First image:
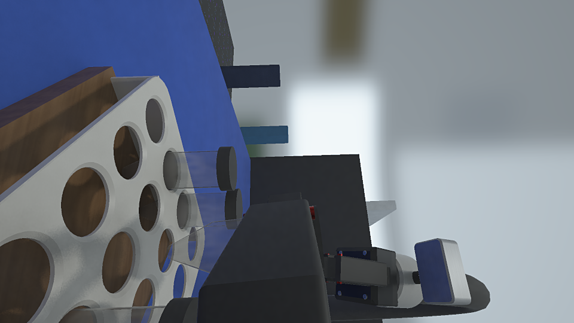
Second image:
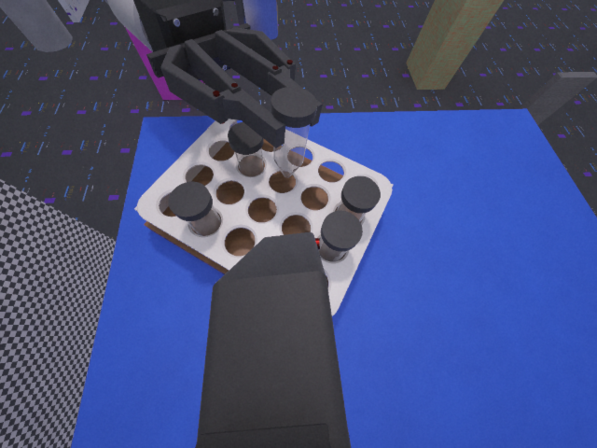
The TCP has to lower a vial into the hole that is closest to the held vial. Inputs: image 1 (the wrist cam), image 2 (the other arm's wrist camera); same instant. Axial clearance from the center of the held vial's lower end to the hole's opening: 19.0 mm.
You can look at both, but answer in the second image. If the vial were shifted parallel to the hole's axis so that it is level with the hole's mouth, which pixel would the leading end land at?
x=286, y=186
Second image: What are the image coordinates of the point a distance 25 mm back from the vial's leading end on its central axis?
x=288, y=156
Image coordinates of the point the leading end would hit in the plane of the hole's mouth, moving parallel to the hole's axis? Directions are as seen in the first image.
x=132, y=253
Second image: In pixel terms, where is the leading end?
x=287, y=175
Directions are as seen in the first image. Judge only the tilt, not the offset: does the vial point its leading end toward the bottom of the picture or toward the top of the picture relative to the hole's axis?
down
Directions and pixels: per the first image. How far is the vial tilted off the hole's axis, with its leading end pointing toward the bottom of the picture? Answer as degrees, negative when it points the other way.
4
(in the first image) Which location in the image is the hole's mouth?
x=123, y=261
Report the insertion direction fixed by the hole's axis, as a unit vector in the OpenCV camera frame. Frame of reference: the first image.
[-1.00, 0.03, -0.01]
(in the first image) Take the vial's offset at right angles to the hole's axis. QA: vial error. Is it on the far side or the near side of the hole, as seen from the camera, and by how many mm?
Far side, 7 mm
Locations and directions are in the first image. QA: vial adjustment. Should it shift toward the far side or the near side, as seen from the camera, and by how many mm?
Near side, 7 mm
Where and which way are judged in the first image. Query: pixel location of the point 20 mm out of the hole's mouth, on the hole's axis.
x=165, y=259
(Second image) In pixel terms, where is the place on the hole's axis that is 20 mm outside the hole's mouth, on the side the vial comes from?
x=282, y=168
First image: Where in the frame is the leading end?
x=169, y=252
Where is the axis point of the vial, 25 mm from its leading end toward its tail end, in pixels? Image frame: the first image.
x=217, y=247
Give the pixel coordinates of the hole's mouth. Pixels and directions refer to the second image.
x=282, y=180
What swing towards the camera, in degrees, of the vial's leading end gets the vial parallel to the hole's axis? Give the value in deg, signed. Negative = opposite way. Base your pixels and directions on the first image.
4
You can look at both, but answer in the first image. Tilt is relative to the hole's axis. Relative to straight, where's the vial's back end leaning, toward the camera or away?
It's leaning toward the camera.
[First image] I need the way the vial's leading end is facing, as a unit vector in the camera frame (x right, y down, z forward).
[-0.99, 0.11, 0.03]
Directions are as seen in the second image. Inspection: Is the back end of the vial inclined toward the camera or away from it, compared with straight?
The back end is inclined 4° away from the camera.
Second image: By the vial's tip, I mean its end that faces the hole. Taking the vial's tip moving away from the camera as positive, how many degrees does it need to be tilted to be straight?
4°
